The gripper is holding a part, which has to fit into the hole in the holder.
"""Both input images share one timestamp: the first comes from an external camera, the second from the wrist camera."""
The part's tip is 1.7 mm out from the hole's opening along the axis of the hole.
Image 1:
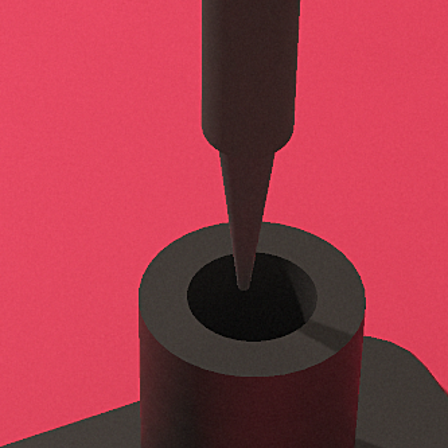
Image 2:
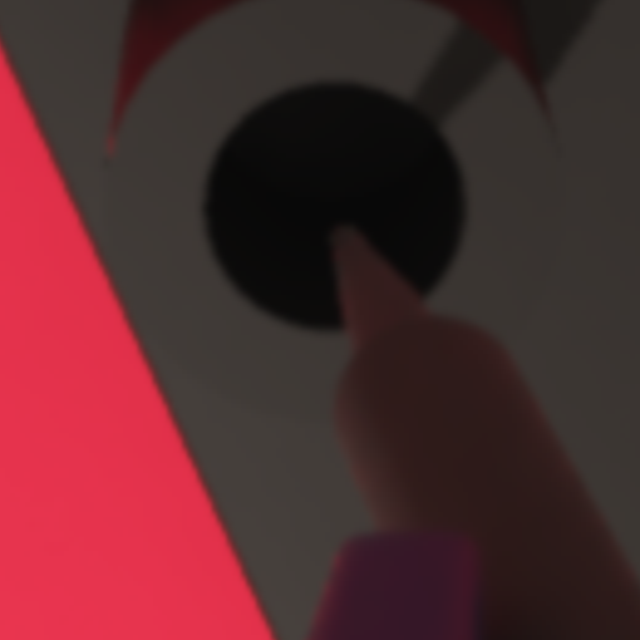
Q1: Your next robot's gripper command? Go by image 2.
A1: Swing the part's tail end 8° to the left, pivoting on its leading end. Then slide it straight in.
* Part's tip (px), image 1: [243, 286]
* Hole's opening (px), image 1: [252, 295]
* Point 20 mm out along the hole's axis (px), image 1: [257, 132]
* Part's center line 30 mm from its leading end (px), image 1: [249, 62]
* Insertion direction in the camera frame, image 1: [-0.03, 0.74, 0.67]
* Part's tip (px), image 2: [344, 236]
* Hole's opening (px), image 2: [335, 208]
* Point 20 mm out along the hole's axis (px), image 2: [343, 351]
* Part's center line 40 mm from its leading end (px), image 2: [512, 574]
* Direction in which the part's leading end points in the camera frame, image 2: [-0.23, -0.36, 0.90]
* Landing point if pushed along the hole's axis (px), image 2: [343, 225]
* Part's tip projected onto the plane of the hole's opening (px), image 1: [243, 298]
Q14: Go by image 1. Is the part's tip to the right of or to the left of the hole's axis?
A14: Left
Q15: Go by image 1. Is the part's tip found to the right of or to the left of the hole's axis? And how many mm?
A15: Left, 0.8 mm
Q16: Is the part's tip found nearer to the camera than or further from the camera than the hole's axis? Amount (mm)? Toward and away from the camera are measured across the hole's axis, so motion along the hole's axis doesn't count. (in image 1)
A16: Nearer, 0.4 mm
